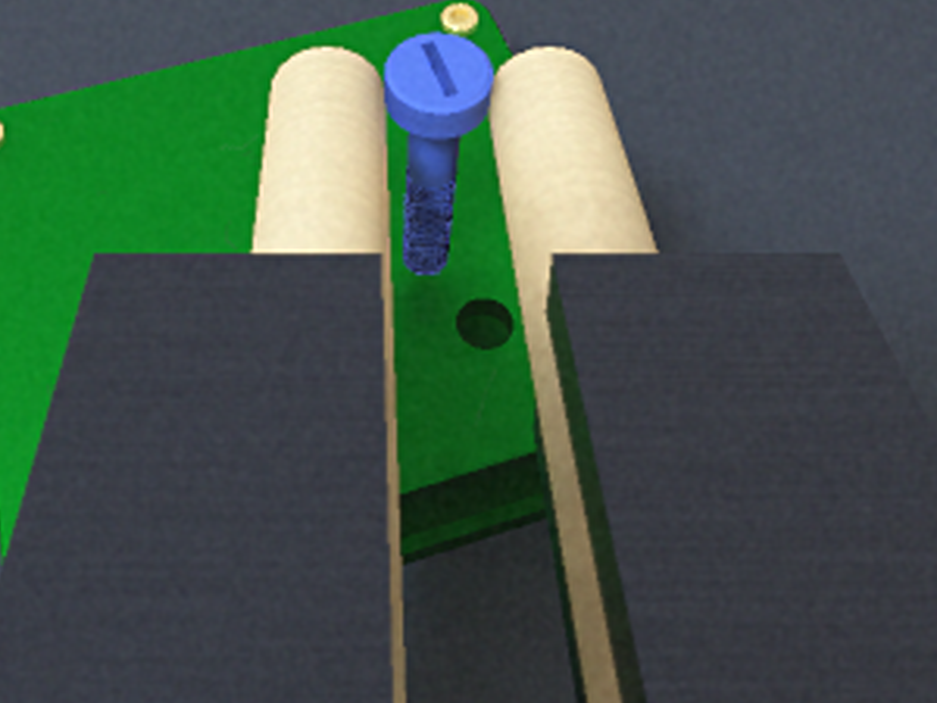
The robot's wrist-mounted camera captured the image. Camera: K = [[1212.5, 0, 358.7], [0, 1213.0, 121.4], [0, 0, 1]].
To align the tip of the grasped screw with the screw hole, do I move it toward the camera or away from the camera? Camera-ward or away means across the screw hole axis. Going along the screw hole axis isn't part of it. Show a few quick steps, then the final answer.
Tip at [425, 257], screw hole at [484, 323]
Gap along the axis ≈ 5.0 mm
Pushed straight in, it lands at [424, 277]
Its miss has a component of 39.4 px away from the camera
Scale that way ≈ 6.78 px/mm
Offset = 39.4 / 6.78 = 5.8 mm
So: toward

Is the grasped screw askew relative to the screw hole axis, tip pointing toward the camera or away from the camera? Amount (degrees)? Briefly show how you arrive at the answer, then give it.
If it were straight, the grasped screw would be seen about 32° from end-on
It's seen about 34° from end-on
Its tail end leans 34 - 32 = 2° away from the camera, so its tip points toward the camera
So: toward, 2 degrees

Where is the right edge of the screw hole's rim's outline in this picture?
[513, 326]

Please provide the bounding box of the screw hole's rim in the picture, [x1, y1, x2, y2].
[455, 298, 513, 349]

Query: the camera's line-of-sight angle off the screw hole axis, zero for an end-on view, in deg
29 degrees

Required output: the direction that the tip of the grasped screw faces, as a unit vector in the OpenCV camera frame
[0.00, 0.64, 0.77]
